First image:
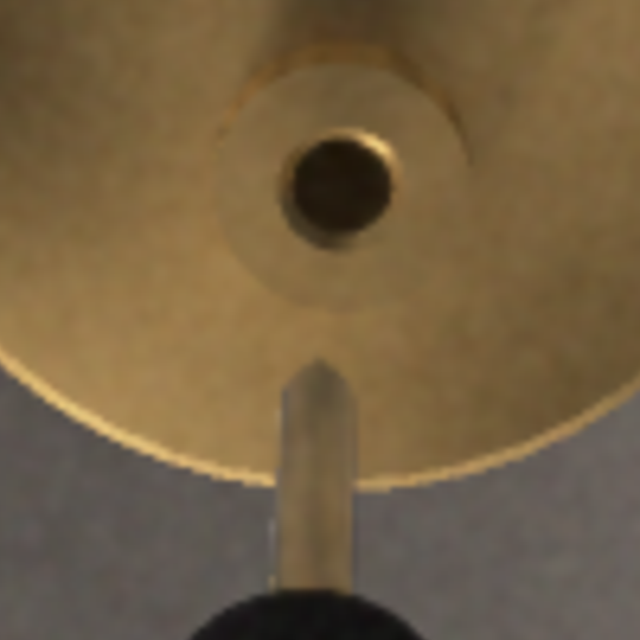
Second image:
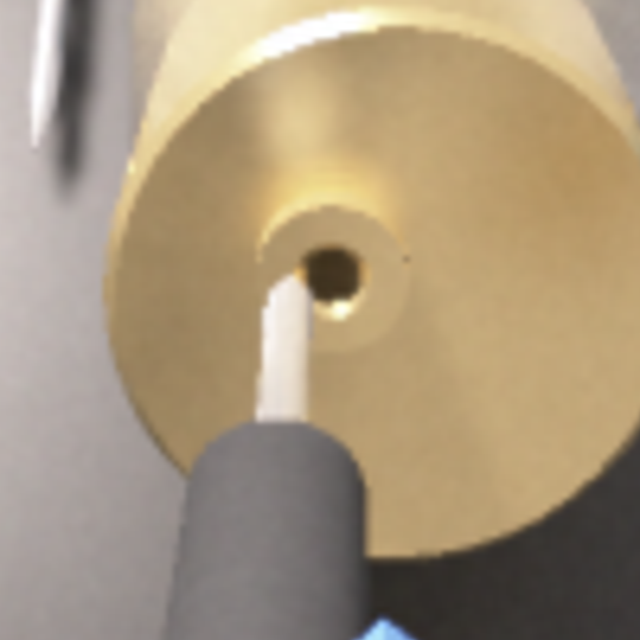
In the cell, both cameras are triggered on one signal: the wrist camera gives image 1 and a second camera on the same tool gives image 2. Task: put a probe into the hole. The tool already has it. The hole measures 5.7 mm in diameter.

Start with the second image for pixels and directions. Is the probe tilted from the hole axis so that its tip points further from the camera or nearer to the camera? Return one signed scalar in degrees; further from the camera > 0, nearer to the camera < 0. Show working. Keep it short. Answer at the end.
If it were straight, the probe would be seen about 21° from end-on
It's seen about 22° from end-on
Its rear end leans 22 - 21 = 1° further from the camera, so its tip points nearer to the camera
Final answer: -1

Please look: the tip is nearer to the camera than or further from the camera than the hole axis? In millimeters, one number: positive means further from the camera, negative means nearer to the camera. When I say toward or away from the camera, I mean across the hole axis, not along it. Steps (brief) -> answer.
The second image: tip at (292, 277), hole at (332, 280)
The first image: tip at (319, 361), hole at (341, 191)
Let g be the gap along the axis, d the offset away from the second image's camera, and s the offset to the right in the second image
s ≈ -3.7 mm
In the second image it looks -0.2 mm out along the axis: 0.35 g + 0.93 d + 0.03 s = -0.2
In the first image it looks 9.2 mm out along the axis: 0.33 g - 0.65 d - 0.69 s = 9.2
Solving: g = 11.5 mm, d = -4.4 mm
Final answer: -4.4

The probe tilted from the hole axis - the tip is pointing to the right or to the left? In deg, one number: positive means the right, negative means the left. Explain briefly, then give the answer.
Tip at (292, 277)
50 mm back along its center line: (272, 557)
If it were straight, that would be at (274, 547)
The difference has a component of 1.6 px to the left
At about 14.97 px/mm, that's 1.6 / 14.97 = 0.1 mm
Its rear end leans asin(0.1 / 50) = 0° that way
Final answer: 0

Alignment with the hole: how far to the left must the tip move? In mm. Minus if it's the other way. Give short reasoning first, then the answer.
Tip at (292, 277), hole at (332, 280)
Gap along the axis ≈ 11.5 mm
Pushed straight in, it lands at (295, 233)
Its miss has a component of 38.6 px to the left
Scale that way ≈ 10.55 px/mm
Offset = 38.6 / 10.55 = 3.7 mm
Final answer: -3.7
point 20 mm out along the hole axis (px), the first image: (334, 321)
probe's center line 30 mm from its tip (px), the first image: (311, 601)
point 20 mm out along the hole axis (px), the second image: (330, 363)
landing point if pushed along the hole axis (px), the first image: (324, 285)
